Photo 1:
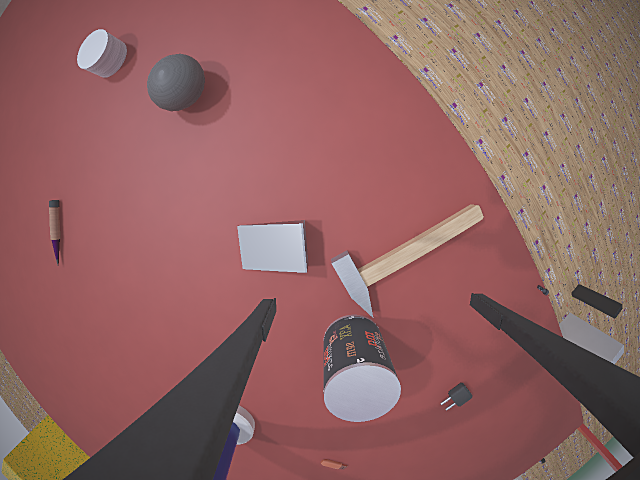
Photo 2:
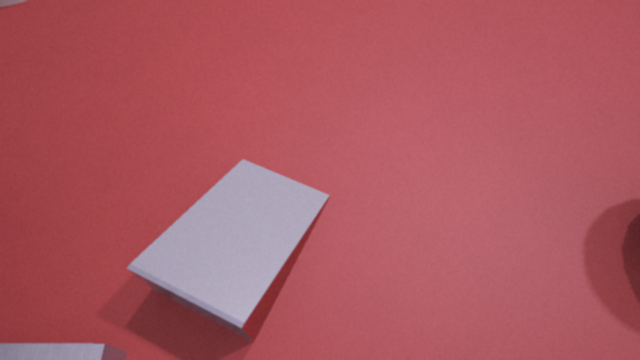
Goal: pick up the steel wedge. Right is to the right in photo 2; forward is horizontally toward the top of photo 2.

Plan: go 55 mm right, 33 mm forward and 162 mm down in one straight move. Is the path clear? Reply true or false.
true
